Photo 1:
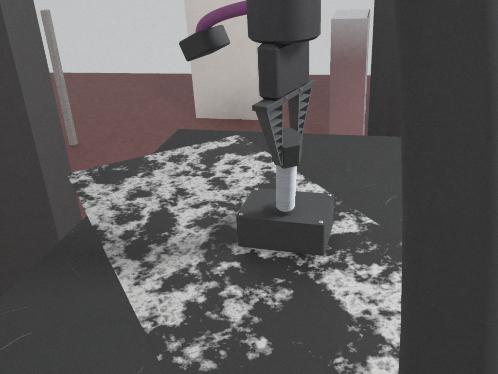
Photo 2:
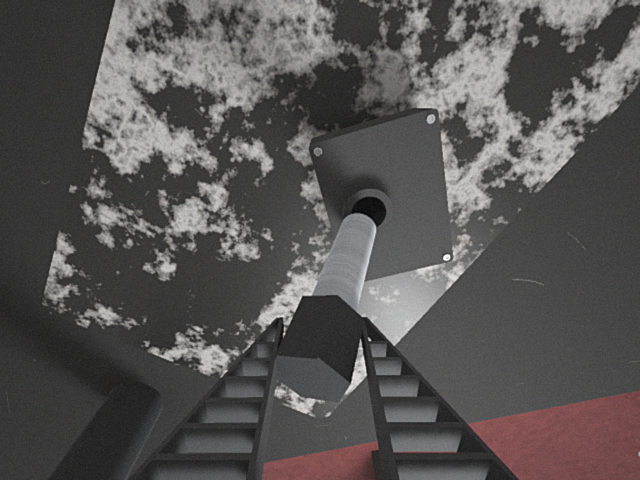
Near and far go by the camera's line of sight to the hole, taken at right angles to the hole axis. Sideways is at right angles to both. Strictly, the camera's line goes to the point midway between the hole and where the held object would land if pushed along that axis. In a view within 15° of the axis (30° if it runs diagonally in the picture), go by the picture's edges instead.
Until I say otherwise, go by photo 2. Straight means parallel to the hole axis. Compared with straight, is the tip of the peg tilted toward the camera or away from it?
The tip is tilted 5° toward the camera.

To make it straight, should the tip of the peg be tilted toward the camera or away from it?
The tip should be tilted 5° away from the camera.

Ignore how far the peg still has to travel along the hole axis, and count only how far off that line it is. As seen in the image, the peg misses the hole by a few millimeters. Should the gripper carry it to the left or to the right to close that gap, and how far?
To the right, 10 mm

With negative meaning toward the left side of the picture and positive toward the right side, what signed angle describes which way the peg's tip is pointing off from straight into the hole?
+20°

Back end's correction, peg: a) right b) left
a

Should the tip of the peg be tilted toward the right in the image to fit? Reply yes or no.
no

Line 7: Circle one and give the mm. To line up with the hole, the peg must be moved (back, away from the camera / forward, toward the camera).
Forward, toward the camera, 5 mm

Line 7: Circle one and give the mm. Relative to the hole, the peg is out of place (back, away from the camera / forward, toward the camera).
Back, away from the camera, 5 mm
